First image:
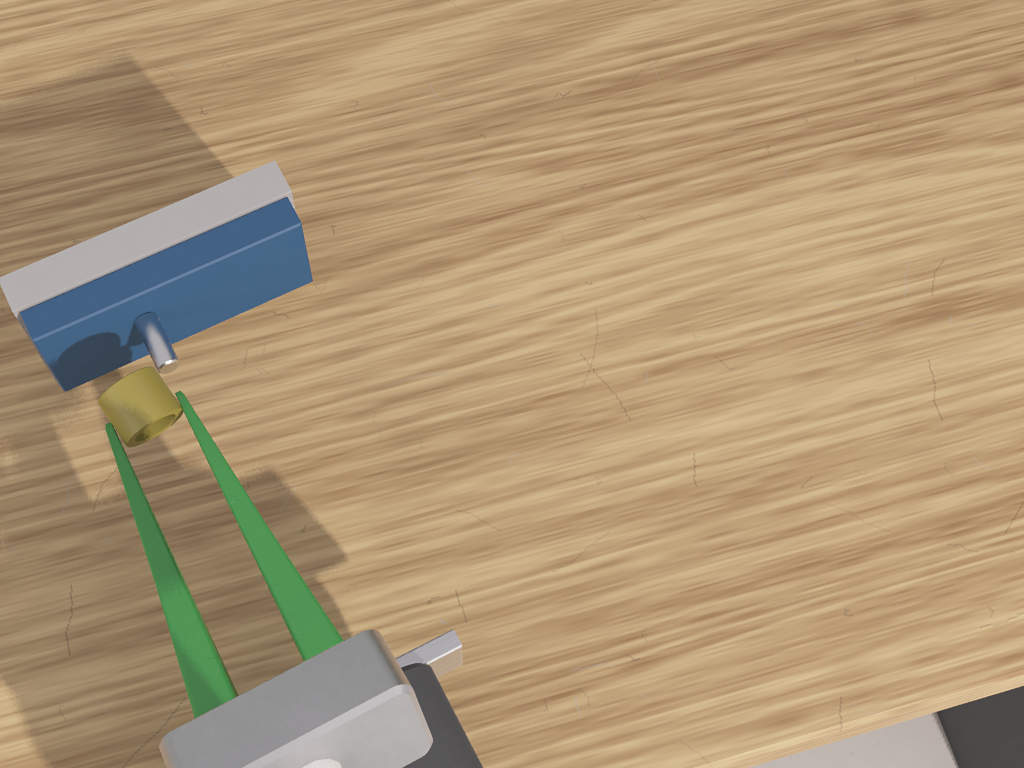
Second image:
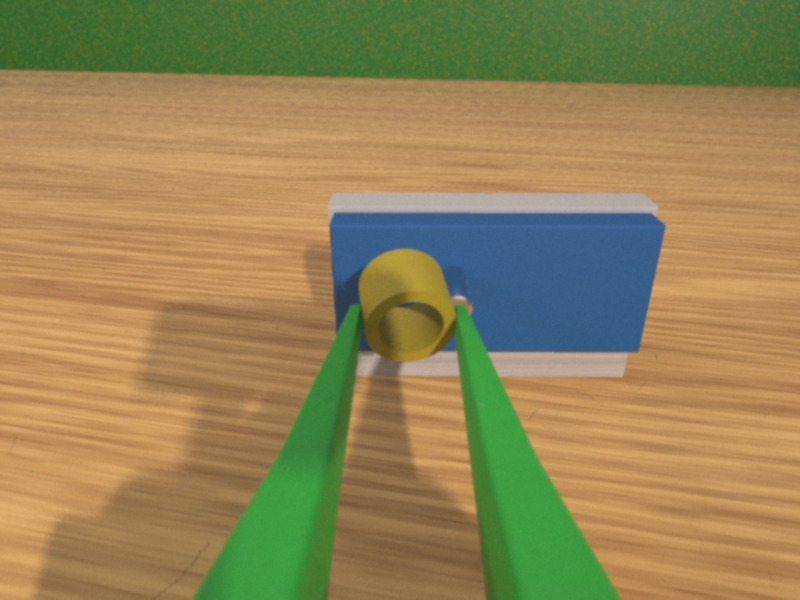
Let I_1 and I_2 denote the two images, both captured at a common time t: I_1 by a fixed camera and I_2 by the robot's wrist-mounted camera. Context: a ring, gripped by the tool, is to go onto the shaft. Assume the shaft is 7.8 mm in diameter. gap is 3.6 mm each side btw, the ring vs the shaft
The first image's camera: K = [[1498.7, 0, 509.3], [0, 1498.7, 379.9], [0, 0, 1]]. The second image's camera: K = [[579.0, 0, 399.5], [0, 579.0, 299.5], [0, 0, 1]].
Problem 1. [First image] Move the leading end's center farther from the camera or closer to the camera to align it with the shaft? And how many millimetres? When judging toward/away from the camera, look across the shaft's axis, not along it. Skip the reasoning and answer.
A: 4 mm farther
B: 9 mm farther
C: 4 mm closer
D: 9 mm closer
B

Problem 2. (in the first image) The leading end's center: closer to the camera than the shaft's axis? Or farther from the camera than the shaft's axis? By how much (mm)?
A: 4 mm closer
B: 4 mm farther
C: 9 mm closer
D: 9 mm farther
C

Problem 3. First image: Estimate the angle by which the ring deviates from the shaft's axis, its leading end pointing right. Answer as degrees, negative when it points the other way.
-8

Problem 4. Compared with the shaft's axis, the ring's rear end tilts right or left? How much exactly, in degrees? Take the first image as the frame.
right, 8°

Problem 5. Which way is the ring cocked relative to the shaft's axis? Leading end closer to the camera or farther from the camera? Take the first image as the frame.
closer
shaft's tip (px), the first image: (169, 368)
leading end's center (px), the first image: (126, 385)
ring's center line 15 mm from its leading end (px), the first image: (152, 423)
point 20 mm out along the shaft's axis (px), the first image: (193, 418)
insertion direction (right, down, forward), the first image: [-0.47, -0.81, 0.34]
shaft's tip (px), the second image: (457, 310)
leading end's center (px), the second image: (401, 284)
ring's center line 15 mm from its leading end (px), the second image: (410, 322)
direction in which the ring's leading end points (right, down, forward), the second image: [-0.13, -0.61, 0.78]
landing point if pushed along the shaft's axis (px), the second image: (401, 277)
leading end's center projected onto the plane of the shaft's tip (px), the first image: (121, 375)
